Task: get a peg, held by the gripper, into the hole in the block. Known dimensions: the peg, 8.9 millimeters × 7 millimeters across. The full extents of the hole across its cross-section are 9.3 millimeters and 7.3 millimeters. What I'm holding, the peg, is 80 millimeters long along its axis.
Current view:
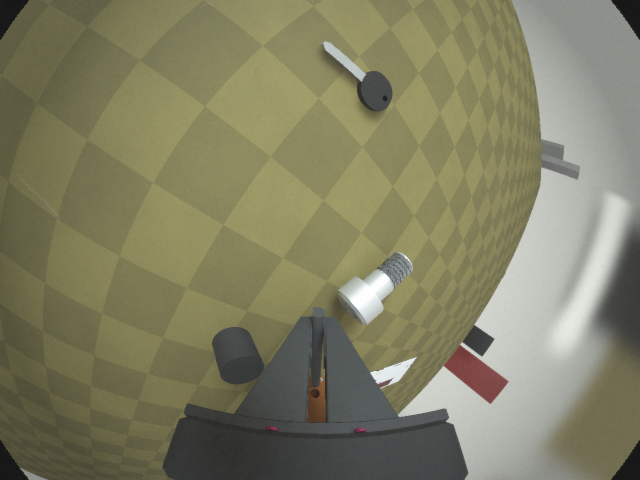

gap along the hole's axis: 13 mm

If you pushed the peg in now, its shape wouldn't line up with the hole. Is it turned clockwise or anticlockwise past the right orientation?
It's turned clockwise past it.
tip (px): [314, 382]
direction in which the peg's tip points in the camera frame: [-0.03, 0.91, 0.41]
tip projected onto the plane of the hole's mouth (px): [314, 390]
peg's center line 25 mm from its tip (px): [315, 366]

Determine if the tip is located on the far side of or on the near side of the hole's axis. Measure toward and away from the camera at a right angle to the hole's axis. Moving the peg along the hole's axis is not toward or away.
far side
